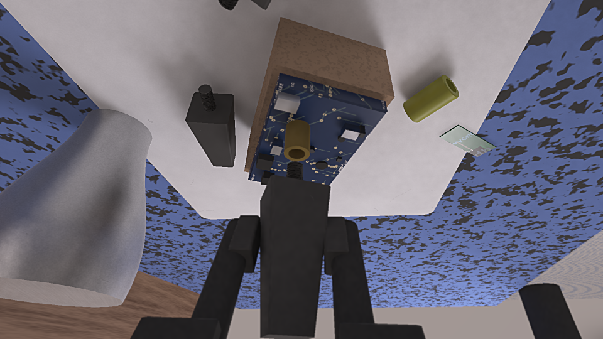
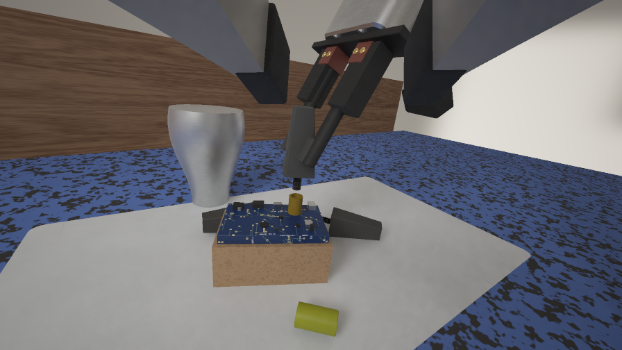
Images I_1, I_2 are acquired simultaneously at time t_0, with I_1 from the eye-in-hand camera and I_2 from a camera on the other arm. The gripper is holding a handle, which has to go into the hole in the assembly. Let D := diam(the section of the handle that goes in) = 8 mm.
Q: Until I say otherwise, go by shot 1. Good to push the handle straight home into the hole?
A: Yes. It's lined up and straight, so guide it straight in.
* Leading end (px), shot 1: [295, 165]
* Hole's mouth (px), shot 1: [296, 154]
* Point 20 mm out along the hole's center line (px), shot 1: [295, 189]
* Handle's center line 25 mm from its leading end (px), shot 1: [292, 212]
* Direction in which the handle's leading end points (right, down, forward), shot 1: [0.03, -0.84, 0.55]
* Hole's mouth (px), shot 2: [296, 196]
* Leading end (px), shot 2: [296, 189]
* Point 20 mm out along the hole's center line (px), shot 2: [297, 175]
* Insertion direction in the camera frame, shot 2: [-0.10, 0.94, 0.33]
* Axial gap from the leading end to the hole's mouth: 6.8 mm
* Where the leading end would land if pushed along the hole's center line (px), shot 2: [295, 195]
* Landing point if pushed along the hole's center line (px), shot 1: [295, 154]
